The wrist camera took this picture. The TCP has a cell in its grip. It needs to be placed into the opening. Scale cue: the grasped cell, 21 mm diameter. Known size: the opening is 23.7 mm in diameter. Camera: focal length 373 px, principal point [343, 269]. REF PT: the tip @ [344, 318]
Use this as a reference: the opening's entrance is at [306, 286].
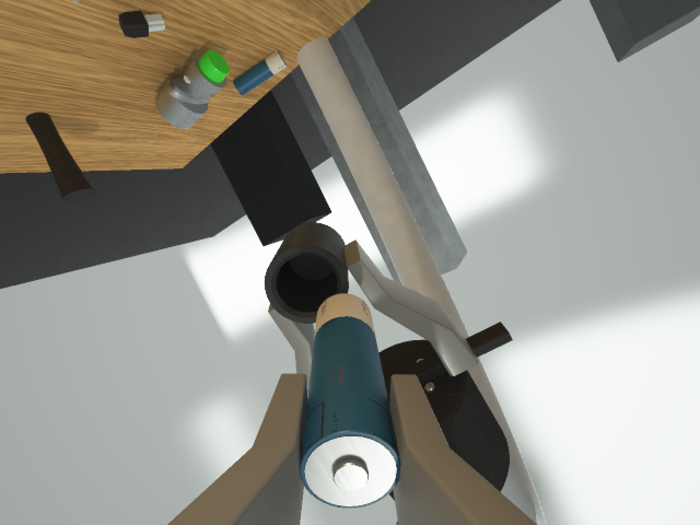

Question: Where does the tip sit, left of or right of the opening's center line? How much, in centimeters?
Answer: Right, 1.55 cm
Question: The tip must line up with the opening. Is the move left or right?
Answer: Left
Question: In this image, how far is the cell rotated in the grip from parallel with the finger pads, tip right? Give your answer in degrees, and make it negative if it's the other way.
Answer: -1
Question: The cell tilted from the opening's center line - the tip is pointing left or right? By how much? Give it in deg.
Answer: Left, 1°
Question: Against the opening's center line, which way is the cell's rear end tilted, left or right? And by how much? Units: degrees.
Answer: Right, 1°
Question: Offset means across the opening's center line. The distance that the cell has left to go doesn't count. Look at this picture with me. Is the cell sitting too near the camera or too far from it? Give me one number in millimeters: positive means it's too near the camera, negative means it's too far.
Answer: -10.3 mm
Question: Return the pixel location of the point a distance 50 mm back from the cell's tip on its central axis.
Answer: [347, 406]
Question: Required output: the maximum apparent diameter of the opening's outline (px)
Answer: 62 px
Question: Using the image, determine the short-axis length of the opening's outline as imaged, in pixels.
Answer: 57 px
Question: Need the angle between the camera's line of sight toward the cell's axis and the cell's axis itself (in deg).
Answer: 27°
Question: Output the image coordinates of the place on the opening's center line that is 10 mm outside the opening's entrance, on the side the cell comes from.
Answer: [303, 296]
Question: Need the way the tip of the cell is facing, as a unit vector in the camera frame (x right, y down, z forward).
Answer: [-0.02, -0.33, 0.94]
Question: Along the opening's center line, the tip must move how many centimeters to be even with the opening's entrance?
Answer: 0.33 cm
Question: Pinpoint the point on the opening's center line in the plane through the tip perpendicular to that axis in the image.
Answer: [305, 289]
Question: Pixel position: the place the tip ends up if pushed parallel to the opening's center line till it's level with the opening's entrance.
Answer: [344, 314]
